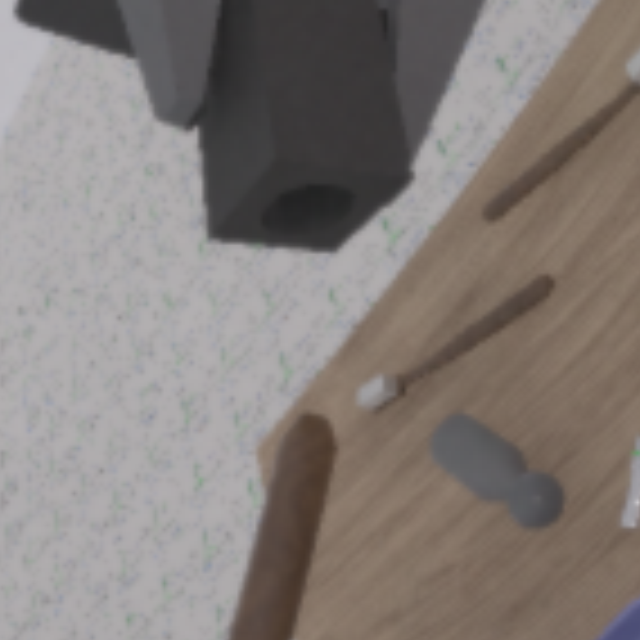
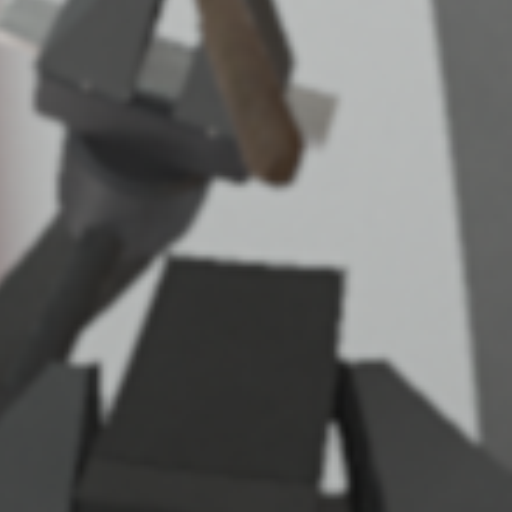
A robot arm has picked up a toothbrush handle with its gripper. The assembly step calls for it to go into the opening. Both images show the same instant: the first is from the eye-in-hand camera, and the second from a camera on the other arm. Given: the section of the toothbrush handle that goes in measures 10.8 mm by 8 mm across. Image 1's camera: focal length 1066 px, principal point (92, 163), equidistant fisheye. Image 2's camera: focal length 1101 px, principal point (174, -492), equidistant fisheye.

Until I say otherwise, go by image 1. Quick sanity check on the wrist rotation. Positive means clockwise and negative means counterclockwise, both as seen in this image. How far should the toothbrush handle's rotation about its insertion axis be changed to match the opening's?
16°
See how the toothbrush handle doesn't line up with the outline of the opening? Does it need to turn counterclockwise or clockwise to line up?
clockwise
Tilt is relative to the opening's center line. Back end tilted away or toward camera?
toward
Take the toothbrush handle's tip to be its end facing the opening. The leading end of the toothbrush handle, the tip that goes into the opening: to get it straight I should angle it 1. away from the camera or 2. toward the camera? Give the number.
2
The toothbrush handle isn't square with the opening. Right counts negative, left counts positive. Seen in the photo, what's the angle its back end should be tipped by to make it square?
-17°
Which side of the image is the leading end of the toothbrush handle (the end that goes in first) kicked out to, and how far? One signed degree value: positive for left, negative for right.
-17°
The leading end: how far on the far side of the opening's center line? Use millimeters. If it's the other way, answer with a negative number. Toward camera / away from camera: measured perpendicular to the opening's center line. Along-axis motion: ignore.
5.1
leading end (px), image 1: (313, 422)
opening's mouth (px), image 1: (307, 210)
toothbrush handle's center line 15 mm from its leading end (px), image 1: (289, 522)
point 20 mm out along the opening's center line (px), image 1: (323, 338)
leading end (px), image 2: (283, 172)
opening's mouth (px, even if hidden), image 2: (253, 331)
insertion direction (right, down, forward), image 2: [-0.20, 0.00, -0.98]
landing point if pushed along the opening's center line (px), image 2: (256, 299)
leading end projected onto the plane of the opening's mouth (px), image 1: (291, 228)
